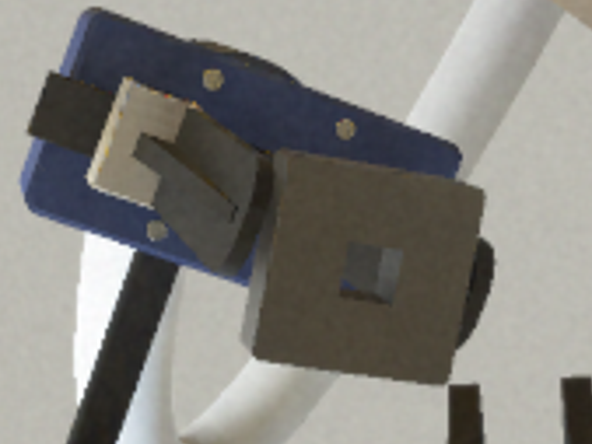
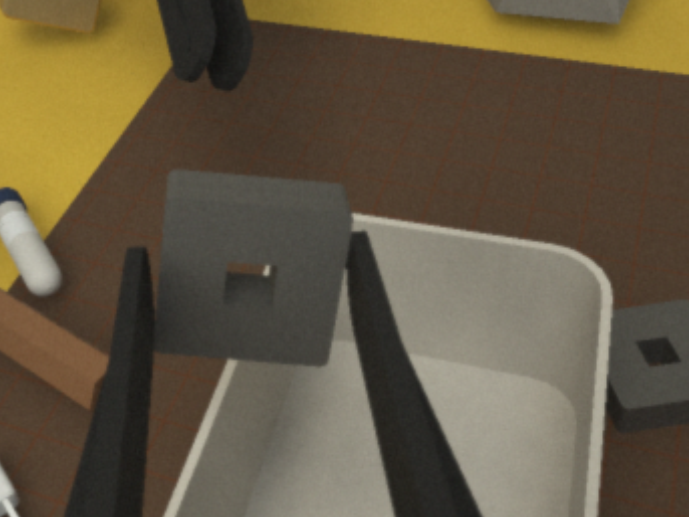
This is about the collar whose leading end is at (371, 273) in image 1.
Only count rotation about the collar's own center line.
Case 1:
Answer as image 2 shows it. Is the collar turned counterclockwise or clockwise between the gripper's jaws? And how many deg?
10° clockwise

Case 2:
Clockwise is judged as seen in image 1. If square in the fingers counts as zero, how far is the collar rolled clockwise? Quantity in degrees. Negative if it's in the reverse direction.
-10

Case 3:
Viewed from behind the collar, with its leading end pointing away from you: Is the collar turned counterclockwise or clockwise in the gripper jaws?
clockwise

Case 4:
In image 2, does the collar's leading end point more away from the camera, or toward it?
away

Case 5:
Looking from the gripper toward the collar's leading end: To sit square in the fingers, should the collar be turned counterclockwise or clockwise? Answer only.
counterclockwise

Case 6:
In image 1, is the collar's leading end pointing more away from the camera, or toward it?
toward
